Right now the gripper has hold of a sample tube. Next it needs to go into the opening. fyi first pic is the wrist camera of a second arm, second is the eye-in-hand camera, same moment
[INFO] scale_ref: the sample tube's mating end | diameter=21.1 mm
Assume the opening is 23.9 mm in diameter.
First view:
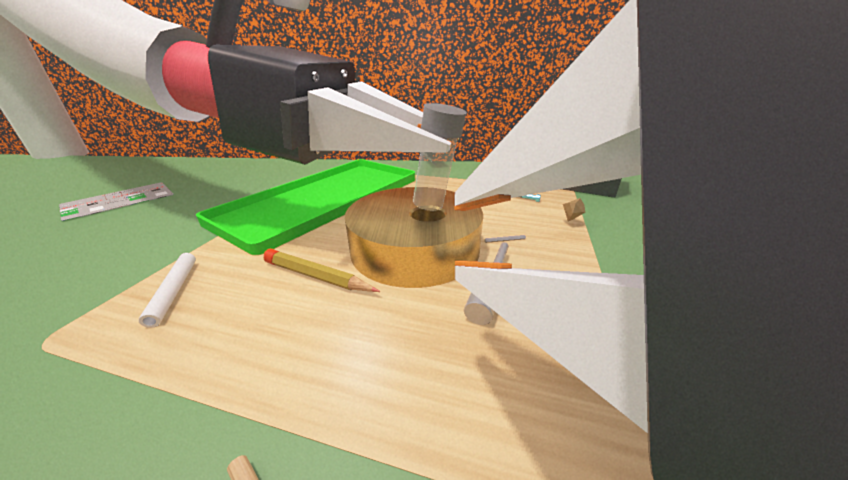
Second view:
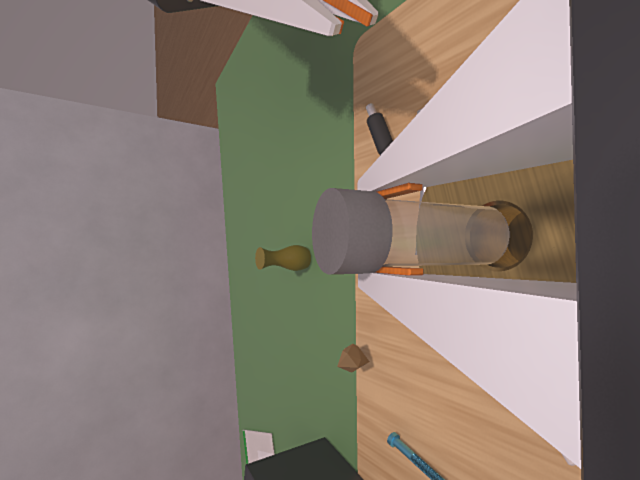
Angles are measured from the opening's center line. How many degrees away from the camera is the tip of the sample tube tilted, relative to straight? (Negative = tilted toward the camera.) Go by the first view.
3°

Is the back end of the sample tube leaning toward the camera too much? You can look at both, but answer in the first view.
Yes

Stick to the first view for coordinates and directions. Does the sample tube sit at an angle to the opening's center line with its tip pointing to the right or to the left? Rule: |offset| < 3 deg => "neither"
left

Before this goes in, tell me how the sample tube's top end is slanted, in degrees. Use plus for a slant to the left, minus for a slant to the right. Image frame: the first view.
-9°

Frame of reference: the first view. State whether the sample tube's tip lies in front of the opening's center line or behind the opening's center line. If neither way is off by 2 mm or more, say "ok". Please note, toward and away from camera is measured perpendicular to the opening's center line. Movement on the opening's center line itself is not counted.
ok

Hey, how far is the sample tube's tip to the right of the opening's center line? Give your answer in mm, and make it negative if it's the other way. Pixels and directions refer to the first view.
-0.2

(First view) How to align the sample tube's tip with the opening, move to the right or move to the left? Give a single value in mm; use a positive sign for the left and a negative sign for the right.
-0.2
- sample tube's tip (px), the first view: (427,204)
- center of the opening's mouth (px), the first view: (428,213)
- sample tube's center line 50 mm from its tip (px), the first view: (441,131)
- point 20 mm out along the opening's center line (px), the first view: (428,186)
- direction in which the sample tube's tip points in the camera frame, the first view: [-0.16, 0.82, 0.55]
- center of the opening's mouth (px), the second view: (496,236)
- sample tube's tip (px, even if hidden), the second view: (485,235)
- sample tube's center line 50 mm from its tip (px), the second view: (367,232)
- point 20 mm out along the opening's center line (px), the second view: (463,234)
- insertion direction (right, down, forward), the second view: [0.83, 0.02, 0.56]
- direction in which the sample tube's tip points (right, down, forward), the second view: [0.91, 0.02, 0.41]
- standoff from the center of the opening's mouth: 7.0 mm
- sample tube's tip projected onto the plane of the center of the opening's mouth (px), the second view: (496,236)
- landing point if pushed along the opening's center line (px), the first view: (427,213)
